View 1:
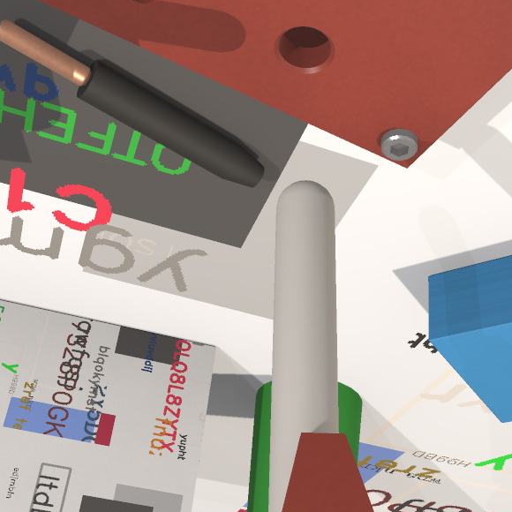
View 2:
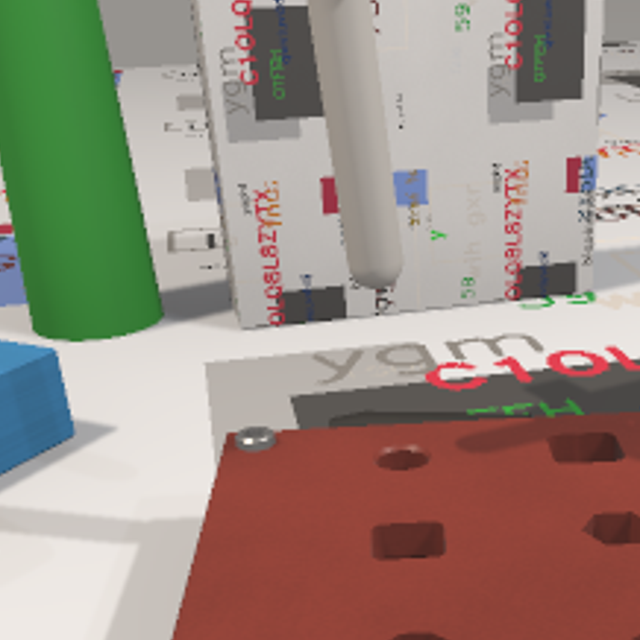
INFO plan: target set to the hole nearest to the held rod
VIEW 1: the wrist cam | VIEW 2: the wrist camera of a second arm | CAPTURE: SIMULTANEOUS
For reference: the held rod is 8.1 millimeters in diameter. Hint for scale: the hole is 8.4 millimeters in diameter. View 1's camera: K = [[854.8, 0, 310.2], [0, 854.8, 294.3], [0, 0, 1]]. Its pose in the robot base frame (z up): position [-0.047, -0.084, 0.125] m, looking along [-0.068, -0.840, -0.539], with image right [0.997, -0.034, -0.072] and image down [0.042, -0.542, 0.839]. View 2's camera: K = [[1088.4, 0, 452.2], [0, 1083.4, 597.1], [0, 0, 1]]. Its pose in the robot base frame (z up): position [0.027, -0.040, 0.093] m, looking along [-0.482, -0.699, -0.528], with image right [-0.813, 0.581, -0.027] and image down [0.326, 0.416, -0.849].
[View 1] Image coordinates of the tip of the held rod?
(305, 186)
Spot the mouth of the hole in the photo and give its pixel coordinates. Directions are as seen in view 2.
(402, 457)
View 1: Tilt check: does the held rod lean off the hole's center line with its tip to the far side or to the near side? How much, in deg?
1 degree to the near side
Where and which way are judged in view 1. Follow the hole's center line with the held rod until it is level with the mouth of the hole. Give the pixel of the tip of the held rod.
(318, 51)
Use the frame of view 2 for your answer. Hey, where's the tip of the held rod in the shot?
(379, 287)
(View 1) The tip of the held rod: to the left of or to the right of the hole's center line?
Right
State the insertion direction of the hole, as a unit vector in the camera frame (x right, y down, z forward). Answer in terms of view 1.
[0.07, -0.84, 0.54]
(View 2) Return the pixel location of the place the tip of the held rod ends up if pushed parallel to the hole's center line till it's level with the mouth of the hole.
(390, 461)
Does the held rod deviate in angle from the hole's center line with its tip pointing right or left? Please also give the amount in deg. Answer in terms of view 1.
4 degrees left
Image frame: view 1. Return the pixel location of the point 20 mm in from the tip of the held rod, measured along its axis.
(305, 309)
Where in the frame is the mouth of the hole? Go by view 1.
(304, 50)
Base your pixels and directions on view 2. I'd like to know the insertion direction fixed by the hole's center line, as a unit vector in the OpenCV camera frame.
[0.03, 0.85, 0.53]
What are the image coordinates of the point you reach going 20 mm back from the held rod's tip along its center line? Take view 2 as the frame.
(358, 144)
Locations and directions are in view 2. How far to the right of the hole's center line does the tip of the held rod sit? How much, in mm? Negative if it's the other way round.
-2.0
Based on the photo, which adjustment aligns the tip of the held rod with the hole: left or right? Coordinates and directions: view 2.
Right
